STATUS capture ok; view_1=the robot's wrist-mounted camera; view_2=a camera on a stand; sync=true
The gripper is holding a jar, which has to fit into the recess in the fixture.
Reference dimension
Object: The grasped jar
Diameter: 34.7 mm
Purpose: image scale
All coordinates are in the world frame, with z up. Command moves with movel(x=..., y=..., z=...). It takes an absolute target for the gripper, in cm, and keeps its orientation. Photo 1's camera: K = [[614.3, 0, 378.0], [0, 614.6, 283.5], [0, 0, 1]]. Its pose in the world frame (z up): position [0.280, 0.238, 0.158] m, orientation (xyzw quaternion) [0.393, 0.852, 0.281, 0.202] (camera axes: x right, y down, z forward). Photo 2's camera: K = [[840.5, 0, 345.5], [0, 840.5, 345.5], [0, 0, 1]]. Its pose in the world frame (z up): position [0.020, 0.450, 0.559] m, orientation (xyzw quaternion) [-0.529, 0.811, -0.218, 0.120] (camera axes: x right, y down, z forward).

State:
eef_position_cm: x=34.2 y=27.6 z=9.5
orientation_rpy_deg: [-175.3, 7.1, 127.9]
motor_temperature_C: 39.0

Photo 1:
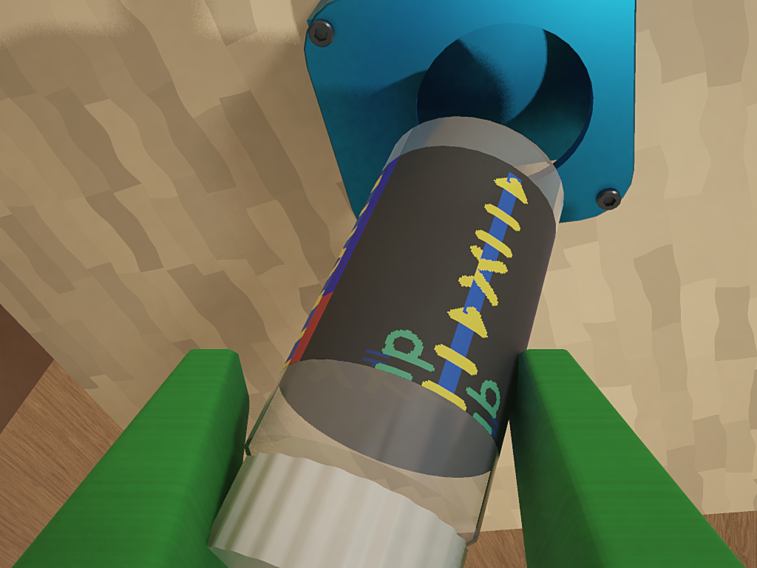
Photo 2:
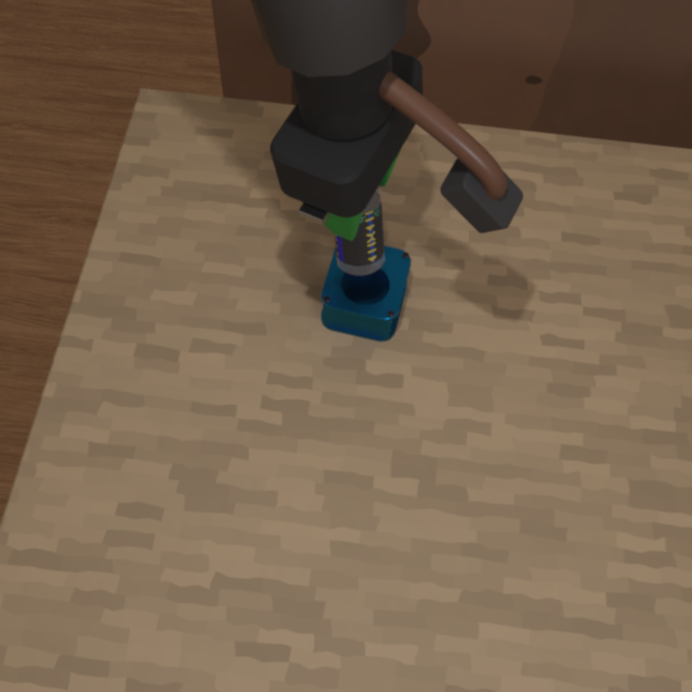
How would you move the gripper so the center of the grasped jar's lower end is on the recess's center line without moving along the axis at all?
movel(x=33.3, y=27.6, z=9.5)
